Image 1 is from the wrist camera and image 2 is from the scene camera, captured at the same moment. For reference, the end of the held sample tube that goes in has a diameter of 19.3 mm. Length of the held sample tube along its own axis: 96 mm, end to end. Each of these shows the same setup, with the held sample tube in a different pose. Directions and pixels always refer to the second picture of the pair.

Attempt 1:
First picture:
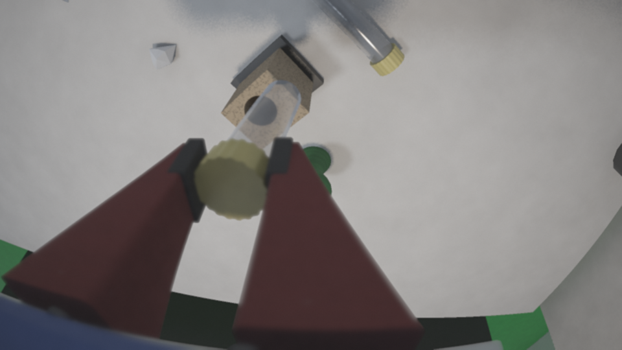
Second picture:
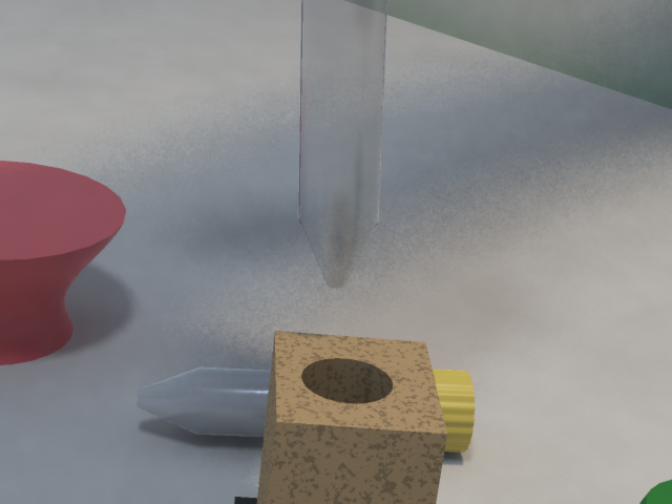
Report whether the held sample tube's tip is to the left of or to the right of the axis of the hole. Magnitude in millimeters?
Left, 5 mm
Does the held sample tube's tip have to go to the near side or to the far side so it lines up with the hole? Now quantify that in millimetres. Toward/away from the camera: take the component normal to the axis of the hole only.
Near side, 28 mm
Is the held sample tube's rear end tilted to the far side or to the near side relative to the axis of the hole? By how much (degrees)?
Near side, 2°
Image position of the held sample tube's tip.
x=336, y=284
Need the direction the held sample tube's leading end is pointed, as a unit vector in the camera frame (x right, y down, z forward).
[-0.02, 0.91, 0.42]

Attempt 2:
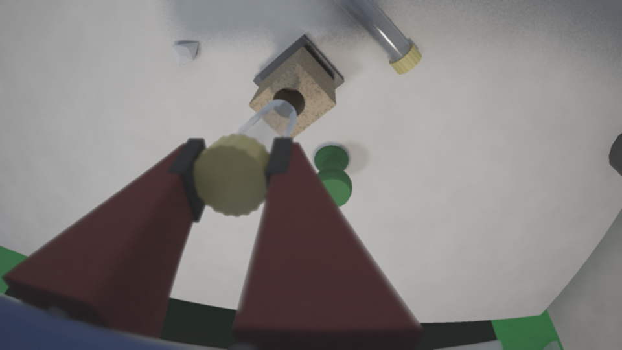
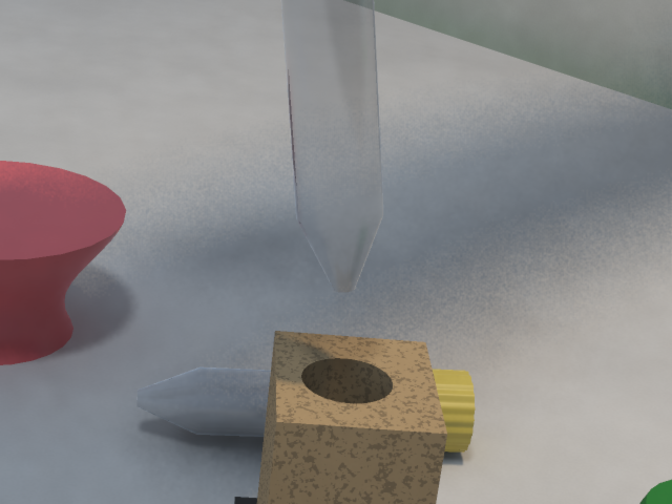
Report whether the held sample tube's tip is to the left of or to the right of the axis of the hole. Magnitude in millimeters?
Left, 3 mm
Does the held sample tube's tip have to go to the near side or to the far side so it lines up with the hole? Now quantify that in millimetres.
Near side, 2 mm
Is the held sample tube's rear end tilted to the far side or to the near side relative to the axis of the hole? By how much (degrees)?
Far side, 3°
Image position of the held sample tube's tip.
x=344, y=288
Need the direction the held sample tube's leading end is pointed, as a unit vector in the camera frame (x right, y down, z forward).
[0.06, 0.94, 0.34]
